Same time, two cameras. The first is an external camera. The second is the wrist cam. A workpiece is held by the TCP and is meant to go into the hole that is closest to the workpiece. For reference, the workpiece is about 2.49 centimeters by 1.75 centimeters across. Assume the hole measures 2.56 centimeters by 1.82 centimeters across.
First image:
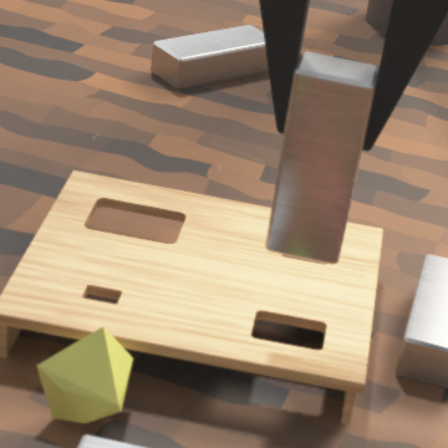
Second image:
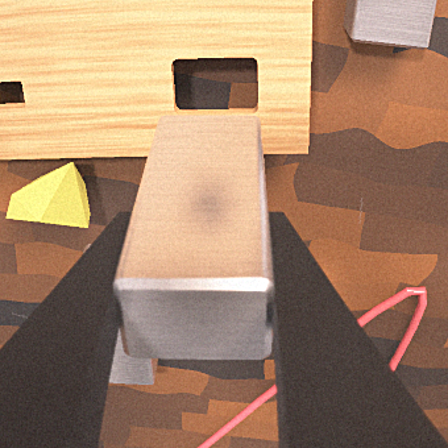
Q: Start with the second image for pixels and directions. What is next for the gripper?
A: Shift the workpiece 2.0 mm closer to the camera. Then guide it straight in.
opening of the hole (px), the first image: [289, 329]
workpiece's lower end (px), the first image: [303, 247]
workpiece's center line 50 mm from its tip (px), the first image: [329, 110]
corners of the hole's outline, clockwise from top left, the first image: [256, 309], [327, 322], [322, 351], [249, 337]
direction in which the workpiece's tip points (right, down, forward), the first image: [-0.16, 0.84, 0.52]
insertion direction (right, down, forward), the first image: [-0.15, 0.83, 0.53]
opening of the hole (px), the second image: [215, 86]
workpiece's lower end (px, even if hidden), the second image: [209, 145]
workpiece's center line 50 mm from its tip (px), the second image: [199, 270]
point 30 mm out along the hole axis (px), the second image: [210, 129]
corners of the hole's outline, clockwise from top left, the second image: [170, 59], [257, 57], [258, 113], [174, 115]
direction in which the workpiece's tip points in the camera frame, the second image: [0.00, -0.49, 0.87]
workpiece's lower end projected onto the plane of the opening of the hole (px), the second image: [215, 93]
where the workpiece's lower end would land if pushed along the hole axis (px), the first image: [288, 333]
